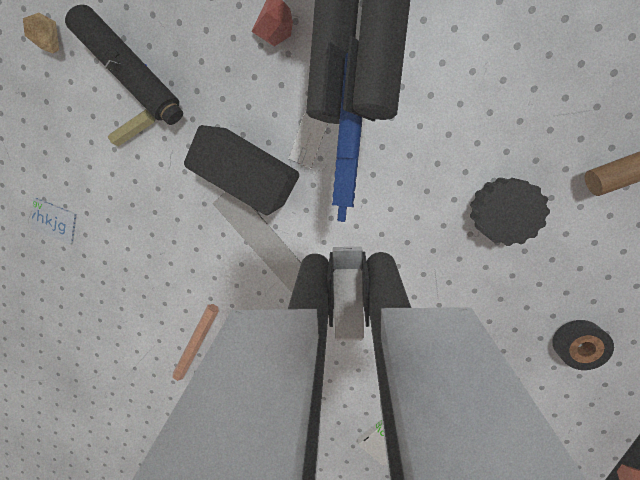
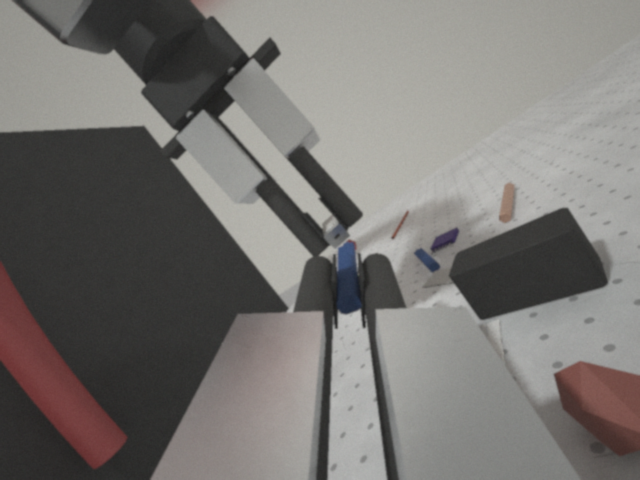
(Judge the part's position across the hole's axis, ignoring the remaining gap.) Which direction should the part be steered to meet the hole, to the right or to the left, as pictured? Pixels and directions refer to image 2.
It should be steered to the left.

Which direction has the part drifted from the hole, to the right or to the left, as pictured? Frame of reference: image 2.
It has drifted to the right.

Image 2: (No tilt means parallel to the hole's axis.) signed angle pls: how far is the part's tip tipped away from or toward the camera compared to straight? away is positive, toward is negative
-3°

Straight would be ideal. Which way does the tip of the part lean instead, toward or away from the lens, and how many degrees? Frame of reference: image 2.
Toward the lens, 3°

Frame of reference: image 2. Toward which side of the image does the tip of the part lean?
Right

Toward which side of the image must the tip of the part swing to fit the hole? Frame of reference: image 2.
Left

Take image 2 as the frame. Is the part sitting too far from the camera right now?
Yes

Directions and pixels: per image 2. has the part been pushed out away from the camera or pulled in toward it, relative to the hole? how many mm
pushed out away from the camera, 2.5 mm

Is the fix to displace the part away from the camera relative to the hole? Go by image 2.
No
